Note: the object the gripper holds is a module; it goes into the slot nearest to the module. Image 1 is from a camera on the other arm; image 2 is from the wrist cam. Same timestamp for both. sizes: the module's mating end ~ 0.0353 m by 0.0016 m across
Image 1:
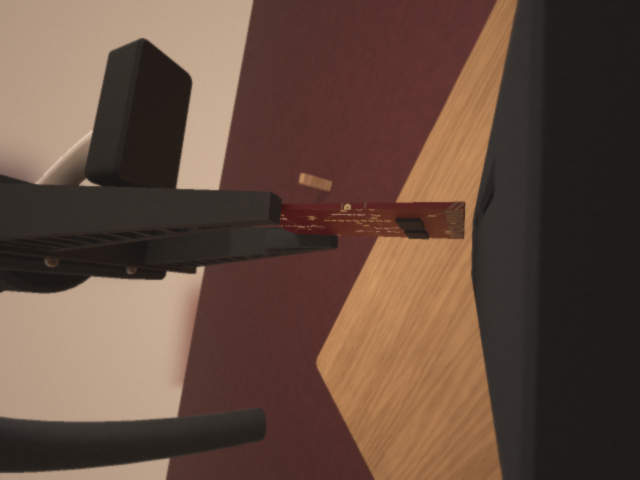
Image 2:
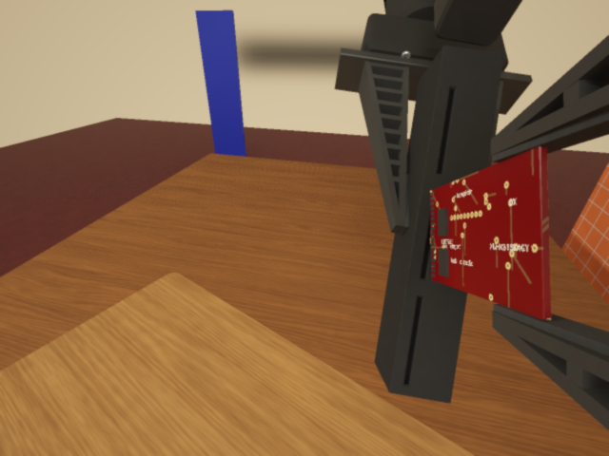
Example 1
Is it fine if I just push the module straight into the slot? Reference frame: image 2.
Not yet. Turn the module 9° clockwise, as seen from its rear end. Then push it straight in.

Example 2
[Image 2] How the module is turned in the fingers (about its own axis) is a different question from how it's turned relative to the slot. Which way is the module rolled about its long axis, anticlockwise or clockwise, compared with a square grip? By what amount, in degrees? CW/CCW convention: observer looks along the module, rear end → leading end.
0°
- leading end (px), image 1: (464,223)
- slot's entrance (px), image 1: (475,224)
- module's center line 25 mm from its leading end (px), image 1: (371,222)
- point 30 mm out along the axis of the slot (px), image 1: (363,224)
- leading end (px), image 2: (432,235)
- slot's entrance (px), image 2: (430,235)
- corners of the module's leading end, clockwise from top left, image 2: (430,191), (434,191), (435,279), (431,279)
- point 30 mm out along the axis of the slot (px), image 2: (468,235)
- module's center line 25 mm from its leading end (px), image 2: (462,234)
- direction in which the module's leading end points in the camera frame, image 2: [0.04, 0.03, 1.00]
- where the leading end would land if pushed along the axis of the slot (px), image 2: (430,235)
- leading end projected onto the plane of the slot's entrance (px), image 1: (475,223)
